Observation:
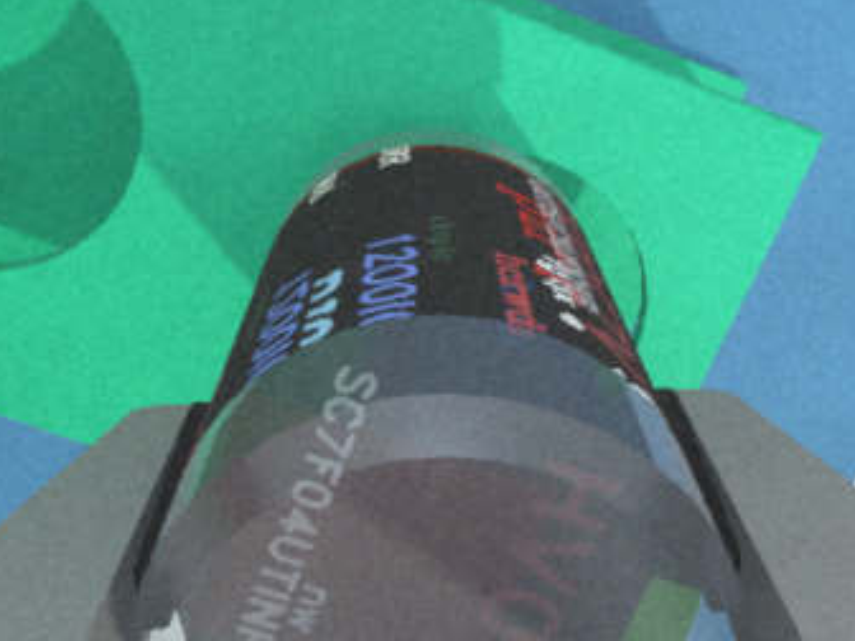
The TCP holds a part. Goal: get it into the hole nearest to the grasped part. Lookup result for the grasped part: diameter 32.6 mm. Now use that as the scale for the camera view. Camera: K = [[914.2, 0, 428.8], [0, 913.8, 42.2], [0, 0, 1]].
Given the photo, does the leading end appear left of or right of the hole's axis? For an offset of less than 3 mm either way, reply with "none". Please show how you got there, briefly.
Leading end at (430, 274), hole at (488, 303)
Gap along the axis ≈ 2.4 mm
Pushed straight in, it lands at (429, 264)
Its miss has a component of 54.4 px left
Scale that way ≈ 9.37 px/mm
Offset = 54.4 / 9.37 = 5.8 mm
Answer: left
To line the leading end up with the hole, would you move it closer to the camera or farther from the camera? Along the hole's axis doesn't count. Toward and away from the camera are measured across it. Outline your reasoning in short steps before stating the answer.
Leading end at (430, 274), hole at (488, 303)
Gap along the axis ≈ 2.4 mm
Pushed straight in, it lands at (429, 264)
Its miss has a component of 44.3 px closer to the camera
Scale that way ≈ 8.73 px/mm
Offset = 44.3 / 8.73 = 5.1 mm
Answer: farther
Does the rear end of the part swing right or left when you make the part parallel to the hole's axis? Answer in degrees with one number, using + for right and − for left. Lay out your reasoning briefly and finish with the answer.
Leading end at (430, 274)
30 mm back along its center line: (435, 458)
If it were straight, that would be at (435, 458)
The difference has a component of 0.0 px right
At about 14.01 px/mm, that's 0.0 / 14.01 = 0.0 mm
Its rear end leans asin(0.0 / 30) = 0° that way
Answer: 0
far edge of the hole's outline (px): (500, 446)
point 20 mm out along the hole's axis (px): (505, 413)
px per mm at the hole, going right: 9.3
